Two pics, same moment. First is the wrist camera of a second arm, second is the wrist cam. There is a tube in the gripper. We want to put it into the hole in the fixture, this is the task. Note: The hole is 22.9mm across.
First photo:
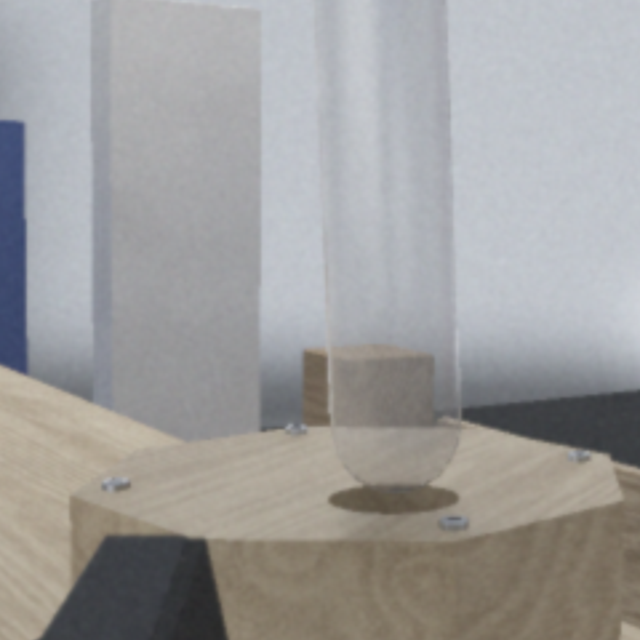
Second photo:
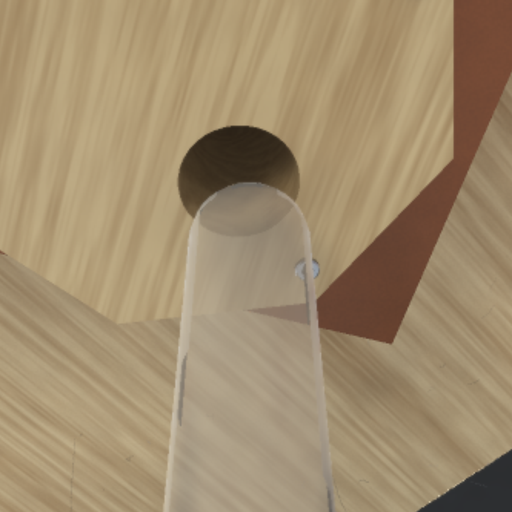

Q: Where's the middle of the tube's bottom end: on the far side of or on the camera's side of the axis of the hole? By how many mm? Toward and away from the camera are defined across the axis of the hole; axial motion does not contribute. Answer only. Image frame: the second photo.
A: far side, 6 mm
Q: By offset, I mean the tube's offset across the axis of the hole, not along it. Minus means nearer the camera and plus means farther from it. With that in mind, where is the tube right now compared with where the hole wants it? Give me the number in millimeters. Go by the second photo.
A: +6 mm
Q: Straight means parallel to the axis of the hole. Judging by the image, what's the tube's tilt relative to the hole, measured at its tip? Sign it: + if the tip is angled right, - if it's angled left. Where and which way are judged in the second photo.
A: 2.7°
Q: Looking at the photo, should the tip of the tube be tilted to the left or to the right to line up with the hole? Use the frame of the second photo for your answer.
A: To the left.
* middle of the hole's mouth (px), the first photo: [394, 498]
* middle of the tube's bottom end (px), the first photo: [399, 490]
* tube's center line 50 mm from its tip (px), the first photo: [387, 195]
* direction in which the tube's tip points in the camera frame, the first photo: [0.03, 1.00, 0.09]
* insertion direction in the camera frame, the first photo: [-0.02, 1.00, 0.08]
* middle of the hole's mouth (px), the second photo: [239, 182]
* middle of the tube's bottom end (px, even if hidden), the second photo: [249, 215]
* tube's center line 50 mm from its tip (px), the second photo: [249, 369]
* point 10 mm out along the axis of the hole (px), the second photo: [241, 206]
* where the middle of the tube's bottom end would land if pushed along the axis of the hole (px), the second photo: [248, 209]
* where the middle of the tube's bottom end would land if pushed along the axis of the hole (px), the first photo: [398, 506]
